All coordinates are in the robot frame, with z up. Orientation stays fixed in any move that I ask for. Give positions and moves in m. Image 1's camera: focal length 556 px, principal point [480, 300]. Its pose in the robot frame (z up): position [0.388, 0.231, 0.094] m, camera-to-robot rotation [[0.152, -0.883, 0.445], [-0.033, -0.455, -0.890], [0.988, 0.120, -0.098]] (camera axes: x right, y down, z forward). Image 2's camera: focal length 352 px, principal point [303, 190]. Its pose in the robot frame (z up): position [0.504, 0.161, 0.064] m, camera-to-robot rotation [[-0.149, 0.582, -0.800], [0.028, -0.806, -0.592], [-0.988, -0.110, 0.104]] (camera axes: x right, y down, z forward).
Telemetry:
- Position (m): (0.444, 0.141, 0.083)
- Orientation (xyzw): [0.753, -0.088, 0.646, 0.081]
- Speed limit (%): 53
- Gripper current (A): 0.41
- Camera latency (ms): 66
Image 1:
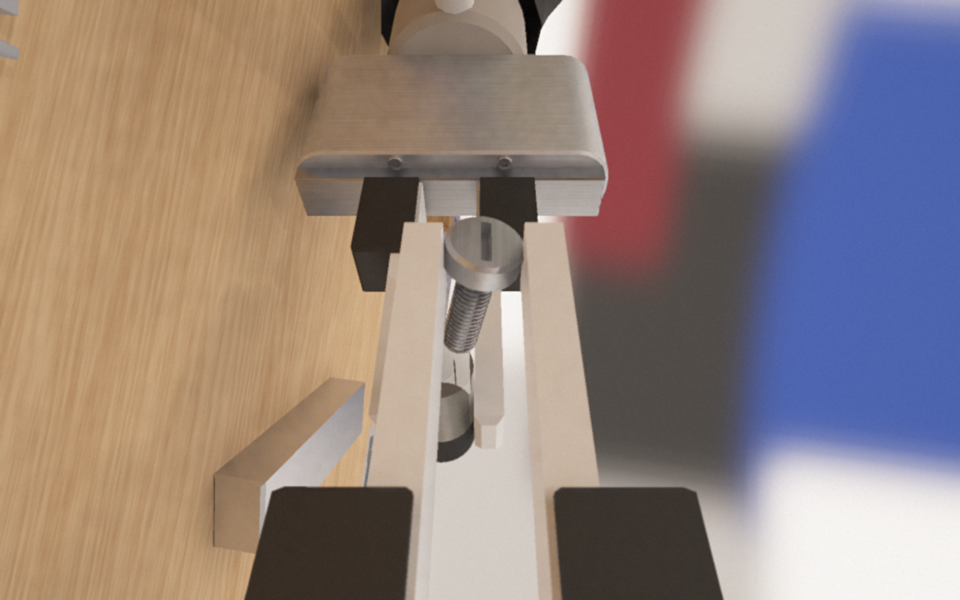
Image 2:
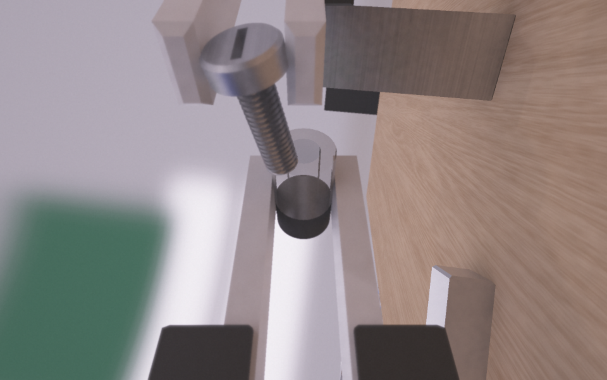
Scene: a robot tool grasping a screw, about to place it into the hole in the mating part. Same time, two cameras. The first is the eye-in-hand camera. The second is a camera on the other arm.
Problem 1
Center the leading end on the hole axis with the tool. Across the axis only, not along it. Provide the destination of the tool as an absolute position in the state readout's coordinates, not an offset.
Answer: (0.438, 0.143, 0.079)
